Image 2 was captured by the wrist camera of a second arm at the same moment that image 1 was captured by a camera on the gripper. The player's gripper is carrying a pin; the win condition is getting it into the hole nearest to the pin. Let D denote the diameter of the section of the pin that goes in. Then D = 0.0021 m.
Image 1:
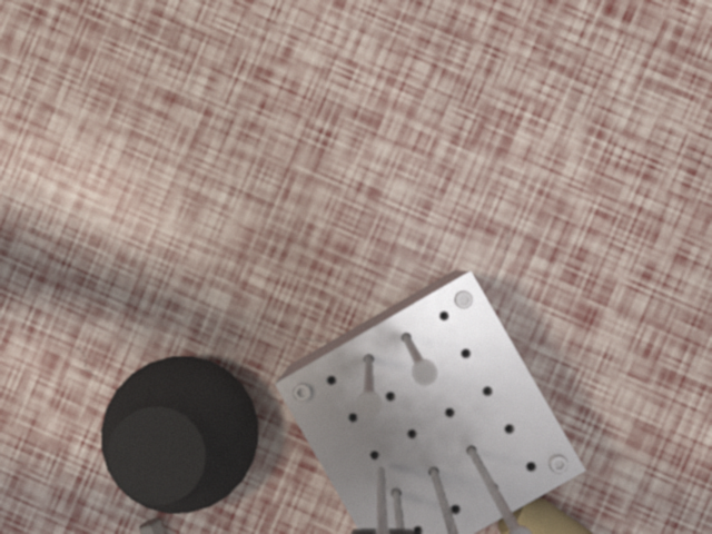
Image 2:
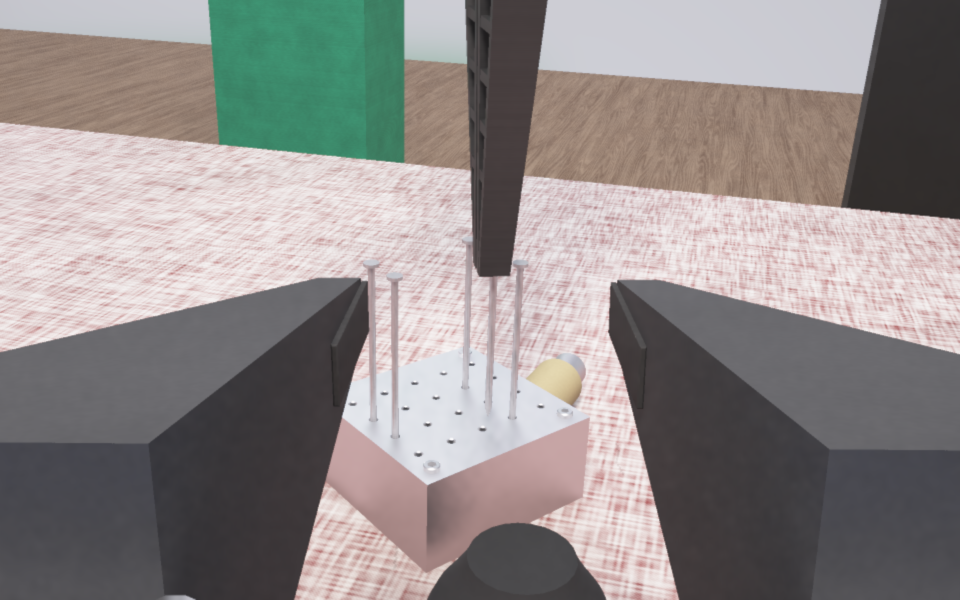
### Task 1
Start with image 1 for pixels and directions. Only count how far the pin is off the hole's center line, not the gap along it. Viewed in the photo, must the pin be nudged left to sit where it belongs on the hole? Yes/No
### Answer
Yes
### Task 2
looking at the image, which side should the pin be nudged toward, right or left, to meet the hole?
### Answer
left
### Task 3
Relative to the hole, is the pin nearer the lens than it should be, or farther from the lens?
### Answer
Farther
